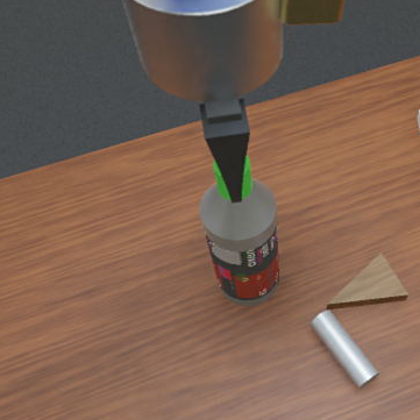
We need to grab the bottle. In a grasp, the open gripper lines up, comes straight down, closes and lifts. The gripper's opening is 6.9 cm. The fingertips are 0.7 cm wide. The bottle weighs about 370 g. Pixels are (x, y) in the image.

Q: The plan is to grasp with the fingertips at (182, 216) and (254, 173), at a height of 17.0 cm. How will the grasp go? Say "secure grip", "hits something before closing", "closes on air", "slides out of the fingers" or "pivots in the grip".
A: secure grip
